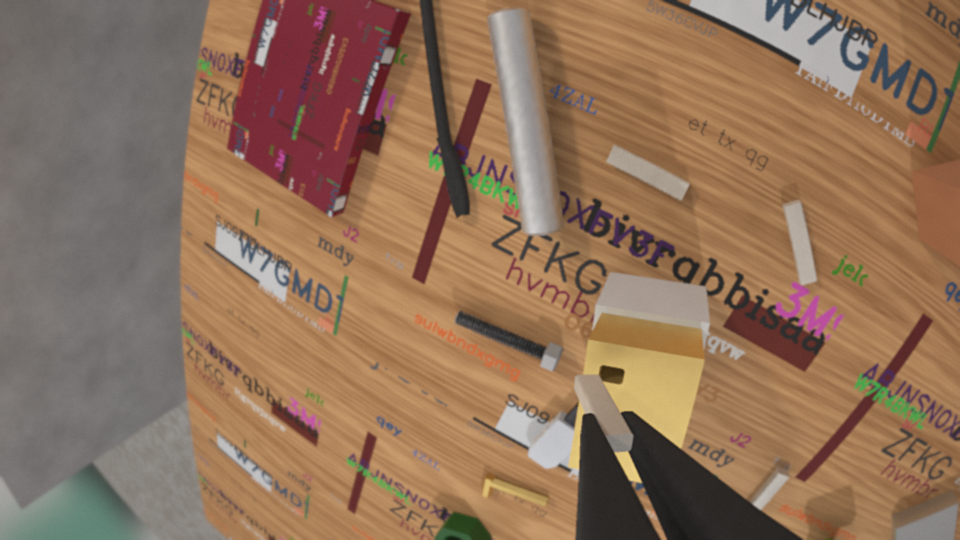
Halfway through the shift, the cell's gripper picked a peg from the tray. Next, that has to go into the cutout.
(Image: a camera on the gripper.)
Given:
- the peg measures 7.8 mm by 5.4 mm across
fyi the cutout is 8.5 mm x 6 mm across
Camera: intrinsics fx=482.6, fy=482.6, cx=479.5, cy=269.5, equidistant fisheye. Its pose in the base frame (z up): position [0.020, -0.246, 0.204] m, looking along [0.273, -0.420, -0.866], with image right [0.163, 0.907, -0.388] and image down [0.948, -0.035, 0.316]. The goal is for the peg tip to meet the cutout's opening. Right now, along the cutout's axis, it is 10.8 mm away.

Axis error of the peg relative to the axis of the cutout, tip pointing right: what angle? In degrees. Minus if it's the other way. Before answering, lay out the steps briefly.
Tip at [586, 382]
30 mm back along its center line: [612, 433]
If it were straight, that would be at [563, 433]
The difference has a component of 45.1 px right
At about 3.87 px/mm, that's 45.1 / 3.87 = 11.7 mm
Its tail end leans asin(11.7 / 30) = 23° that way, so its tip points left
Answer: -23

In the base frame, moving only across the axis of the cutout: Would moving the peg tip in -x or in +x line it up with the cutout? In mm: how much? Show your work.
Move right ≈ 6.5 mm, along [0.36, 0.93, 0.02]
Move away from the camera ≈ 0.1 mm, along [0.93, -0.36, 0.09]
x: 6.5 × 0.36 + 0.1 × 0.93 = 2.4 mm
Answer: +x, 2.4 mm

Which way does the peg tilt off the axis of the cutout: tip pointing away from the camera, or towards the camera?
away

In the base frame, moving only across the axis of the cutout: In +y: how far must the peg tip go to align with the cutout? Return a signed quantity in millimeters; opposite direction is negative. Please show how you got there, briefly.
Move right ≈ 6.5 mm, along [0.36, 0.93, 0.02]
Move away from the camera ≈ 0.1 mm, along [0.93, -0.36, 0.09]
y: 6.5 × 0.93 + 0.1 × -0.36 = 6.0 mm
Answer: 6.0

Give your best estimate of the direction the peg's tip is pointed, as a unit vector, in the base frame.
[0.05, -0.42, -0.91]

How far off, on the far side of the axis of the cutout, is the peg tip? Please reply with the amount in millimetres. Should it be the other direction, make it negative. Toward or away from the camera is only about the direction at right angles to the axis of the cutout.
-0.1

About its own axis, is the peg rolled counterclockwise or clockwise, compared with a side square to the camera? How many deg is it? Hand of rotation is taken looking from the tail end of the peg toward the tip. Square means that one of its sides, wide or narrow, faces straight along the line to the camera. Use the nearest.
clockwise, 29°

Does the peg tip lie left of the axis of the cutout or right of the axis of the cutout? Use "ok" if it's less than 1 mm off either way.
left

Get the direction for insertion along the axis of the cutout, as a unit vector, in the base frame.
[0.09, -0.02, -1.00]
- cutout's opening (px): [611, 374]
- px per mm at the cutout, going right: 3.0
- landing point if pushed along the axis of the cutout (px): [593, 367]
